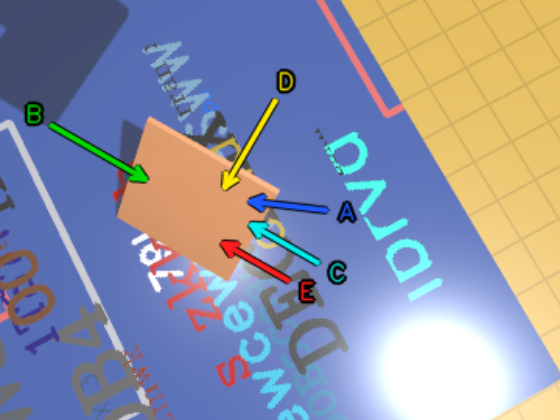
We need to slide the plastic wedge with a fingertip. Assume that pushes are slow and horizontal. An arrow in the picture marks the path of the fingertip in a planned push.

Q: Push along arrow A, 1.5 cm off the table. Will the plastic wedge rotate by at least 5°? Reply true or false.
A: false
